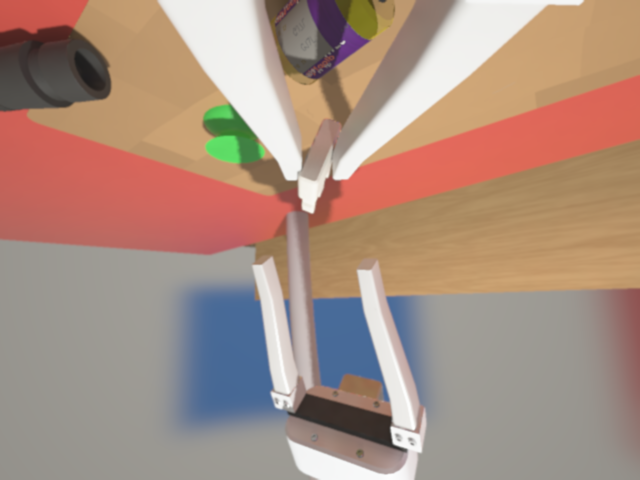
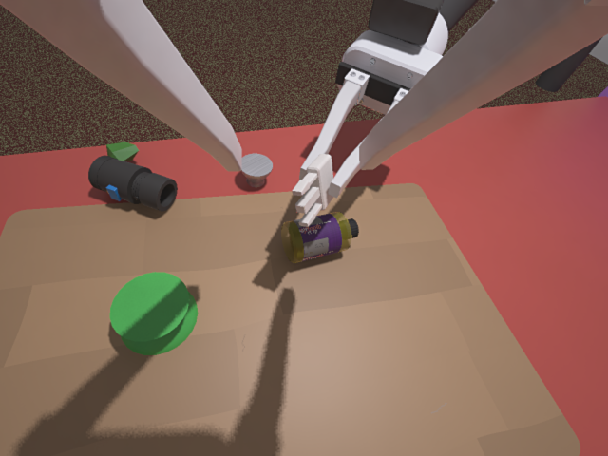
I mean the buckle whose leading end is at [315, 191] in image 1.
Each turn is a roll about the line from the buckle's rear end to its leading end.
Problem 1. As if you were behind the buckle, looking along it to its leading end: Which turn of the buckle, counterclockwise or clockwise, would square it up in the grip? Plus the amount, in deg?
Counterclockwise, 23°
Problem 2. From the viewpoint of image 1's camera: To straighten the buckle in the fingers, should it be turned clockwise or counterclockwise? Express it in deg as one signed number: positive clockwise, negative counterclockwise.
-23
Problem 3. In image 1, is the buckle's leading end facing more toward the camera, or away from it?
Away
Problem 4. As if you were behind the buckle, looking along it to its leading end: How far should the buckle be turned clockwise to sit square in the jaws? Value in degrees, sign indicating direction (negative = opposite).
-23
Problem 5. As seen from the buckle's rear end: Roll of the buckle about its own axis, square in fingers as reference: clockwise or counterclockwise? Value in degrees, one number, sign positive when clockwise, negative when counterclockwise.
23
